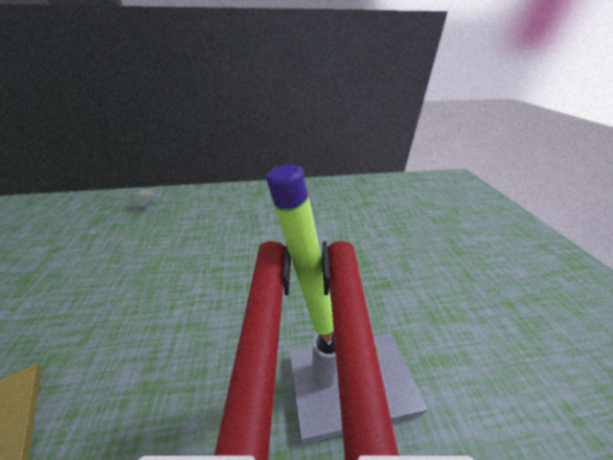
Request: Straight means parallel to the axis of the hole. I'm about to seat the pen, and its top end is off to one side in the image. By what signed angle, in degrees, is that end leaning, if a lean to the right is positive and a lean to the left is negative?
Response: -11°

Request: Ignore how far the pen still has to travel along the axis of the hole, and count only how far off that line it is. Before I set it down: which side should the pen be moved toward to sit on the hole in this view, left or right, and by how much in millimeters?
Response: Left, 0.9 millimeters

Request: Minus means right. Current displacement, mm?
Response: -0.9 mm

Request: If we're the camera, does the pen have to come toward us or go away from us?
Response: away from us

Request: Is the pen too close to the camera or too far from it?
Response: Too close

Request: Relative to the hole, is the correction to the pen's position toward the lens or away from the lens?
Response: Away from the lens
